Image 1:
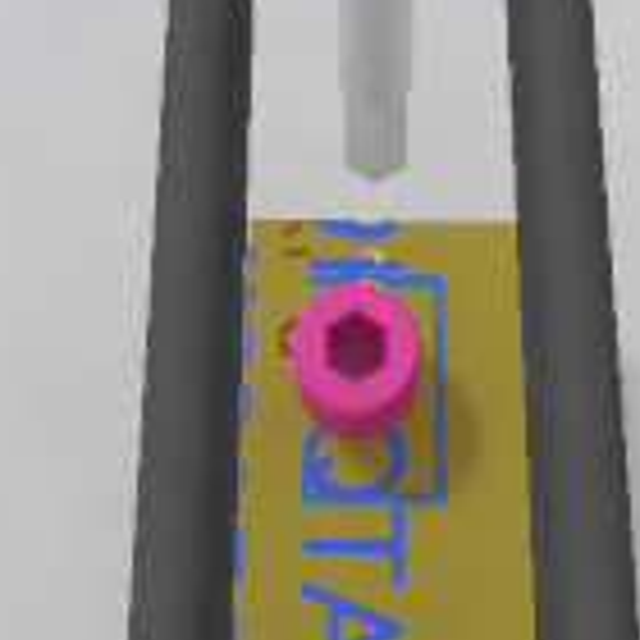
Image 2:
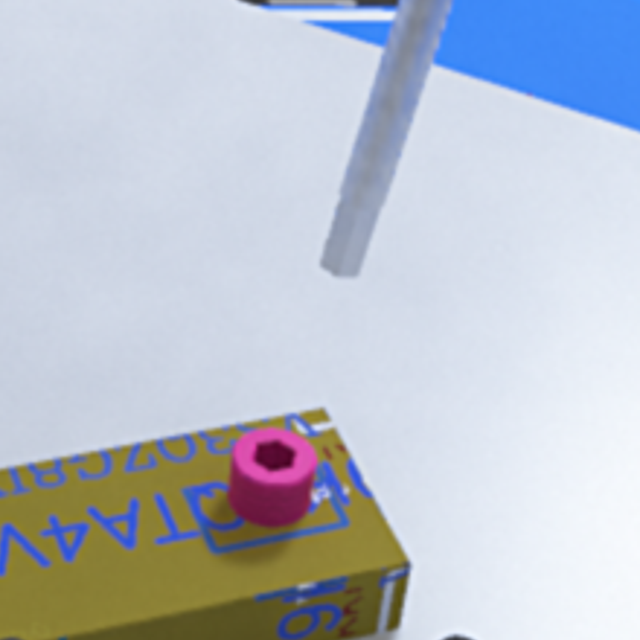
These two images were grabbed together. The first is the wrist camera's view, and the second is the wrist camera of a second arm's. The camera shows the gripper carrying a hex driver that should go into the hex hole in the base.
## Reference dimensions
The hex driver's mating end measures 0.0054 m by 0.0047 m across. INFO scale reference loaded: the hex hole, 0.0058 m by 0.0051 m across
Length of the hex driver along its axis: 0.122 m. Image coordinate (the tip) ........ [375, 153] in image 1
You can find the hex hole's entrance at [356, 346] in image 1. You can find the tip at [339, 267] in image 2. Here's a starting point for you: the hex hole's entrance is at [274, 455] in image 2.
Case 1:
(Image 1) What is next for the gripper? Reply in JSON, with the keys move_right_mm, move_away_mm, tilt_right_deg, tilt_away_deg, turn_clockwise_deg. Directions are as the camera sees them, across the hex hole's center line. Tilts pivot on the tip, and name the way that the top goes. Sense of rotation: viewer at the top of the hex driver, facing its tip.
{"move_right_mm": -2.1, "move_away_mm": -4.5, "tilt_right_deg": -1, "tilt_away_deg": -9, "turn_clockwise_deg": 1}
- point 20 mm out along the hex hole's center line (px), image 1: [352, 264]
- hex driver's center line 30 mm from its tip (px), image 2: [412, 43]
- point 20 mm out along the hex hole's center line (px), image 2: [288, 334]
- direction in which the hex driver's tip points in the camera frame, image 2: [-0.23, 0.73, 0.64]
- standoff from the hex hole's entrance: 31 mm
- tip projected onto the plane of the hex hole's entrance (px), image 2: [313, 458]
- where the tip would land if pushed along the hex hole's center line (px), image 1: [379, 290]
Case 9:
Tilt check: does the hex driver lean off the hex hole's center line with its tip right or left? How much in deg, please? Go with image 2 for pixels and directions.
left, 9°
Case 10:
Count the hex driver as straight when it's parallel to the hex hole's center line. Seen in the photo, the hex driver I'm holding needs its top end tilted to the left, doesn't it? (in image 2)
Yes
